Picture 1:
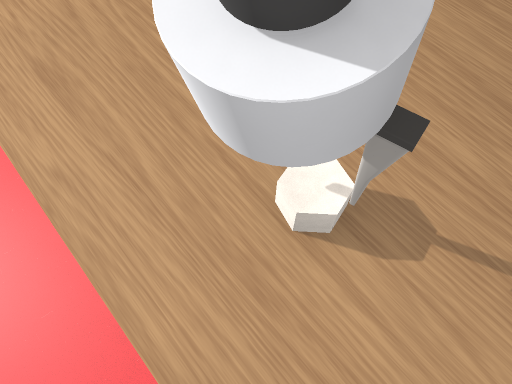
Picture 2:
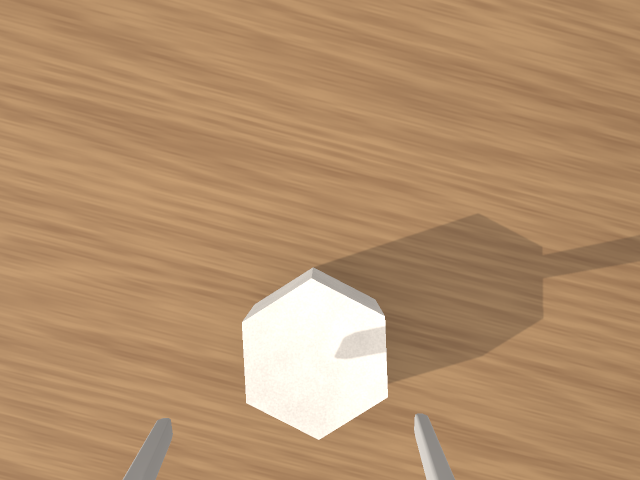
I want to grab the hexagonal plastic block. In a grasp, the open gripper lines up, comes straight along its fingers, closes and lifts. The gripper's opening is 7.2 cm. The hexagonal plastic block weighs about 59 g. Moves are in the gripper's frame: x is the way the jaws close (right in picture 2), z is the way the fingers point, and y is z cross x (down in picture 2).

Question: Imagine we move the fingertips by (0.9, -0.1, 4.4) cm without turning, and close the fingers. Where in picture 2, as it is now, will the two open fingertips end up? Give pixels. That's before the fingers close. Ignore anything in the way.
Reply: (229, 345) and (417, 341)

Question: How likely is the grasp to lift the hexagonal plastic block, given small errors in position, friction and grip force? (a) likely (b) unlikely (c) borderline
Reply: a
